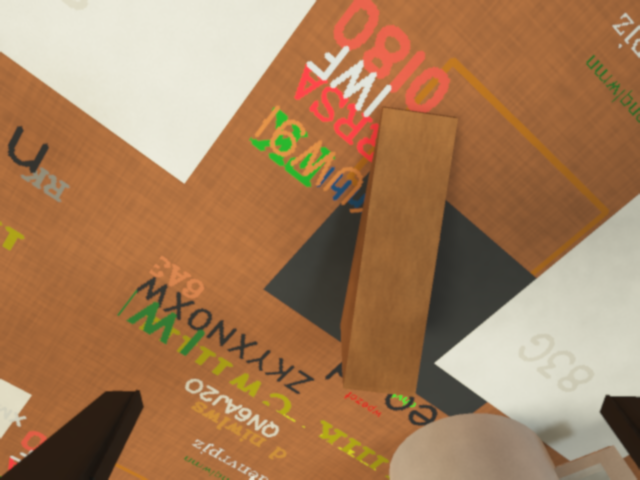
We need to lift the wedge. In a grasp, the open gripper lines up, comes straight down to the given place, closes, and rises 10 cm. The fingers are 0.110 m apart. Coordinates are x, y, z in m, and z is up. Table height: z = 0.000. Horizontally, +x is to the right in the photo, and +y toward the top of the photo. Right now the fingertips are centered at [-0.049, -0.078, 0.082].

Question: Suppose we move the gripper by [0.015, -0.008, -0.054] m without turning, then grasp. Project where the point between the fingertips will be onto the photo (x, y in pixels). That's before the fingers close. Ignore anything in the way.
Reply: [397, 302]

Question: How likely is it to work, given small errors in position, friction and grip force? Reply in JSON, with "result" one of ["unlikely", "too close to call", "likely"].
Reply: {"result": "too close to call"}
